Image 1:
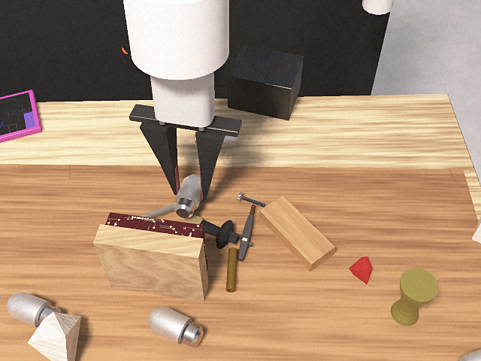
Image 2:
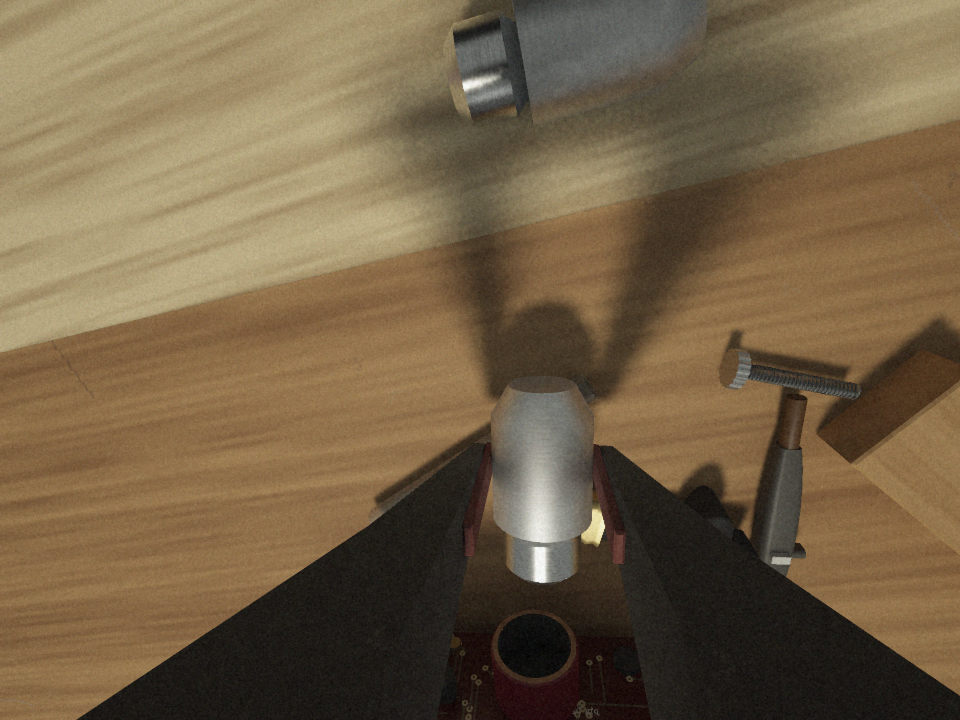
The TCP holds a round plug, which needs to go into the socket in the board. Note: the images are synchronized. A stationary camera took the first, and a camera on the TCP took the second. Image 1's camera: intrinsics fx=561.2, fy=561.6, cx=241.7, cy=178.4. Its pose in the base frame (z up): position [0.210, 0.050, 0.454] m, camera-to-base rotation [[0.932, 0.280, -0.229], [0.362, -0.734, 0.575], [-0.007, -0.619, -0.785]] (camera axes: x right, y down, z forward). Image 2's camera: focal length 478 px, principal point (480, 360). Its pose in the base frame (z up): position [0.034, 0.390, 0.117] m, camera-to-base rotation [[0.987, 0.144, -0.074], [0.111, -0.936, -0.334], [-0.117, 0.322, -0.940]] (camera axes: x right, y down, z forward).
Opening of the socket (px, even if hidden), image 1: (172, 236)
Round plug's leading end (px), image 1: (182, 213)
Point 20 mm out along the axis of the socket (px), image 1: (177, 218)
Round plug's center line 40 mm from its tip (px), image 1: (194, 183)
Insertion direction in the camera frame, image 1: [-0.16, 0.78, -0.61]
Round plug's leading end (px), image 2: (542, 567)
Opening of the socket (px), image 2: (533, 643)
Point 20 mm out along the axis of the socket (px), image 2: (529, 581)
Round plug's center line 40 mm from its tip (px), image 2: (541, 407)
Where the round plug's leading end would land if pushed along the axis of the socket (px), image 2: (547, 648)
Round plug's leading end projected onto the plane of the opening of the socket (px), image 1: (176, 236)
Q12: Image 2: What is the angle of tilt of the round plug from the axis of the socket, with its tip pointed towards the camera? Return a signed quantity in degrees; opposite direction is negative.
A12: 6
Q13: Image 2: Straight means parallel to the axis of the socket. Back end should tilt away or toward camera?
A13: toward
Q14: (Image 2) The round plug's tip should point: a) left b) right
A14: b
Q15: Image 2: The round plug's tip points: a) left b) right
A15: a
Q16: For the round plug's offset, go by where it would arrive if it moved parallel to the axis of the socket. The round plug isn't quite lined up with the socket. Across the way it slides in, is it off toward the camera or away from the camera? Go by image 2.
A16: toward
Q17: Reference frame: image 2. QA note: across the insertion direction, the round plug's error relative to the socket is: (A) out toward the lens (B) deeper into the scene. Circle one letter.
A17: A
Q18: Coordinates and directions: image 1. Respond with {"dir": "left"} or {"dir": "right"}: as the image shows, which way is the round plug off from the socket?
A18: {"dir": "right"}
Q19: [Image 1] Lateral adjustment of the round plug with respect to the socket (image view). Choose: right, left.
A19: Left
